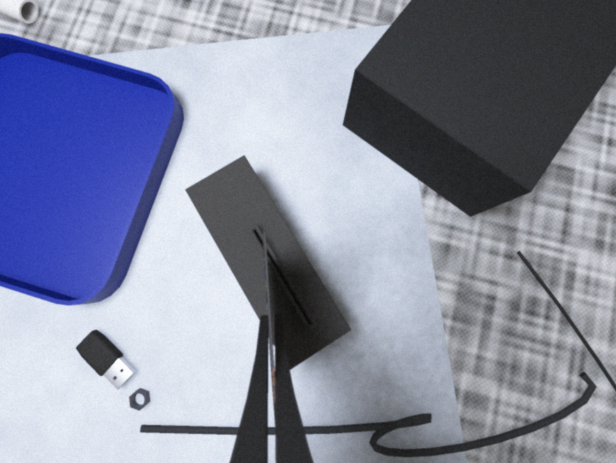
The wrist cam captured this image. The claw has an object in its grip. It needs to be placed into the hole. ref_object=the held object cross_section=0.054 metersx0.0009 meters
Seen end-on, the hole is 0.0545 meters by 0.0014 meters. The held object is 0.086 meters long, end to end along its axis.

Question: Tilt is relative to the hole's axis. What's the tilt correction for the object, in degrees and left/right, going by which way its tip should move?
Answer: 5° right

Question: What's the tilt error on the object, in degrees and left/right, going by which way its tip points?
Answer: 5° left

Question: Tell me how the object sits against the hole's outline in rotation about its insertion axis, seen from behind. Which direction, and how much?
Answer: Clockwise, 27 degrees

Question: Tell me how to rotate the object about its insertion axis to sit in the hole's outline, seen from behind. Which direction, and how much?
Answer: Counterclockwise, 27 degrees

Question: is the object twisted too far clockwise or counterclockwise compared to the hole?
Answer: clockwise

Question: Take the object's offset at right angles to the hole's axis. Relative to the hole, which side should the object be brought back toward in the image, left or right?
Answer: Right

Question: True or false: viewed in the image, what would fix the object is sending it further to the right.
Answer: True

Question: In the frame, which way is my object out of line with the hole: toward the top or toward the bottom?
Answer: bottom

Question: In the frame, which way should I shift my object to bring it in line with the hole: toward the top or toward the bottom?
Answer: top

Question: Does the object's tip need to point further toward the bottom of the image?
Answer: No

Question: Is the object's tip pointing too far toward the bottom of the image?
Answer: Yes

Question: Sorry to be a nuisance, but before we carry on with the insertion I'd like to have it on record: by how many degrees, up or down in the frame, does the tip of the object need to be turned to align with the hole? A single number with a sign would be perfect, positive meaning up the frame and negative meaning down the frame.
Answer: +3°
